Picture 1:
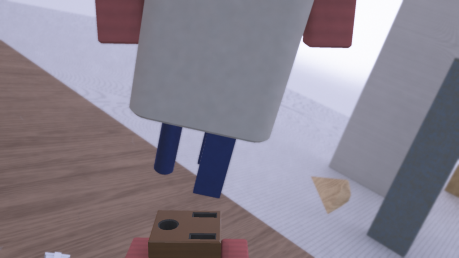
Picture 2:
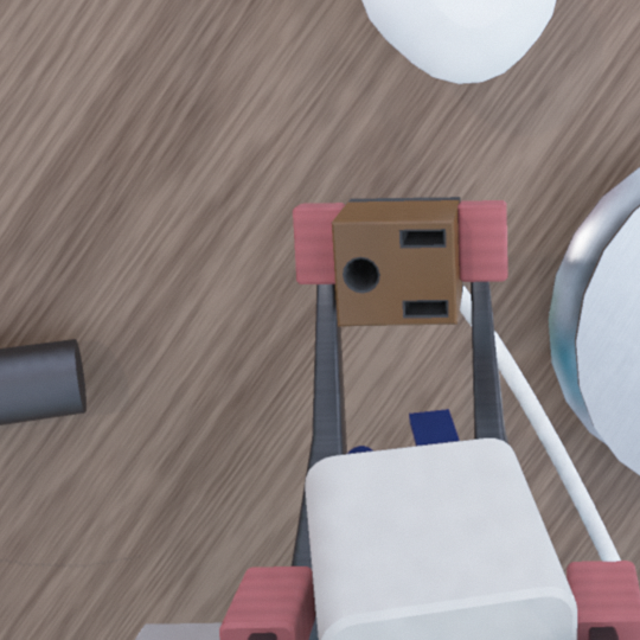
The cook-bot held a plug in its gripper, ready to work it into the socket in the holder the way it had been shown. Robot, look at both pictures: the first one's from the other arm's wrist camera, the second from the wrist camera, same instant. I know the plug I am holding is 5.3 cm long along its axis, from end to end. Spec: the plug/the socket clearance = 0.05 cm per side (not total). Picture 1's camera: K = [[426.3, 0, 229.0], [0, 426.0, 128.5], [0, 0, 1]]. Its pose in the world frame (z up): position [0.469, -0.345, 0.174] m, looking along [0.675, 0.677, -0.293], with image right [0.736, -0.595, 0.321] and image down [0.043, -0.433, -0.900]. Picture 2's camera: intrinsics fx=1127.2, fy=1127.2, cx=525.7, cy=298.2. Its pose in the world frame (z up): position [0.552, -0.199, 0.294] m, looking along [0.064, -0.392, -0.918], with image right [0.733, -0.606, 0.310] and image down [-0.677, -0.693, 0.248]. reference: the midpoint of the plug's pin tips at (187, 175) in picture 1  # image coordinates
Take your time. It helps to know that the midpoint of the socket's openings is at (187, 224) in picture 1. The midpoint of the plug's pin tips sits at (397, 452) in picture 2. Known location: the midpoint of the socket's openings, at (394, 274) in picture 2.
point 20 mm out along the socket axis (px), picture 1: (186, 165)
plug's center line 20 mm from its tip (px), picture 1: (204, 101)
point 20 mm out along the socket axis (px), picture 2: (381, 305)
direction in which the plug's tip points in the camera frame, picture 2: [-0.22, -0.40, 0.89]
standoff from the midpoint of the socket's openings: 26.9 mm
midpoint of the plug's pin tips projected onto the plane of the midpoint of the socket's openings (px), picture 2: (413, 393)
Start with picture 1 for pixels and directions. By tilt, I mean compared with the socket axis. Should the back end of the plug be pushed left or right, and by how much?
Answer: Left, 11°
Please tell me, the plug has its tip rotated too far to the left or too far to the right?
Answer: Too far to the left.
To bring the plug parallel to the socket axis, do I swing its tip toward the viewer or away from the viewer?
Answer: toward
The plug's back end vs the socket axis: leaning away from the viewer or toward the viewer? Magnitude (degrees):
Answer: 10° toward
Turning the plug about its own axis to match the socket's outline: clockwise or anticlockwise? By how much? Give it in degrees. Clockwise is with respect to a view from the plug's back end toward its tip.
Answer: 0°
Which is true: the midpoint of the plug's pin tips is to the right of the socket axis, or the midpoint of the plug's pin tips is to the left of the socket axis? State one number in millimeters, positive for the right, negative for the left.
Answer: 0.1
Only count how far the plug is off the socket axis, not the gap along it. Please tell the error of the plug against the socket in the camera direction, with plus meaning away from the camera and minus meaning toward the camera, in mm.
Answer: -22.3 mm
